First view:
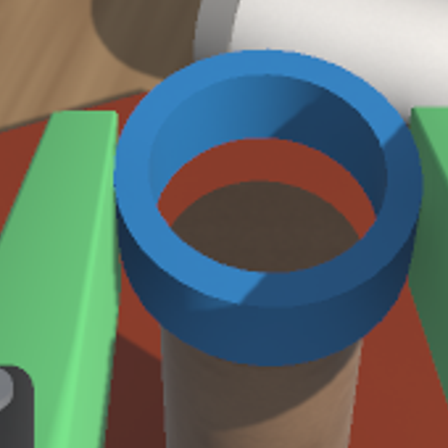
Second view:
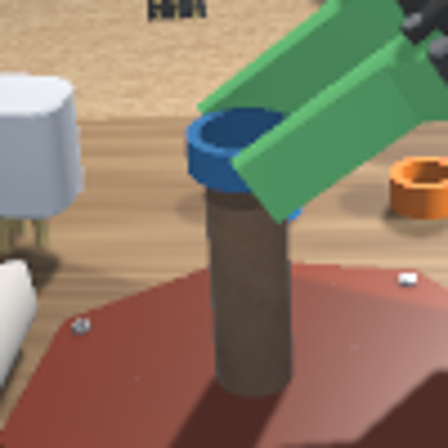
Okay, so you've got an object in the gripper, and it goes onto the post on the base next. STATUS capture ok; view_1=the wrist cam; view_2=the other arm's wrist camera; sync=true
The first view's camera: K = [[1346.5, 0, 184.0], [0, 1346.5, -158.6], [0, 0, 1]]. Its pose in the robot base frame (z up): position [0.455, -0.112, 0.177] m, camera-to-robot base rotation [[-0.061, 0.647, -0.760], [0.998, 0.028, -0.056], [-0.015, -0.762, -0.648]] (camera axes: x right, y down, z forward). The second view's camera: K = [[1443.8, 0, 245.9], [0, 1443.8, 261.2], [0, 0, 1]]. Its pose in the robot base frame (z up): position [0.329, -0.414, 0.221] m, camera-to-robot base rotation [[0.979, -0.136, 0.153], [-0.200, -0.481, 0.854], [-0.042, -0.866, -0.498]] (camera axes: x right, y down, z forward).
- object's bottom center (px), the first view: (264, 229)
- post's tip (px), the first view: (263, 269)
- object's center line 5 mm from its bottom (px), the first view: (266, 197)
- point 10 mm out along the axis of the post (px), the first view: (265, 207)
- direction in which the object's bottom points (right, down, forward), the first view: [0.01, 0.76, 0.65]
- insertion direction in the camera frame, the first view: [0.02, 0.76, 0.65]
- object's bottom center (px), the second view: (244, 167)
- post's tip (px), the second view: (246, 190)
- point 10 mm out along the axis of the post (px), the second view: (244, 153)
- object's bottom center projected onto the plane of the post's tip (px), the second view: (245, 190)
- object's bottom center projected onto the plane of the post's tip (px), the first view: (263, 268)
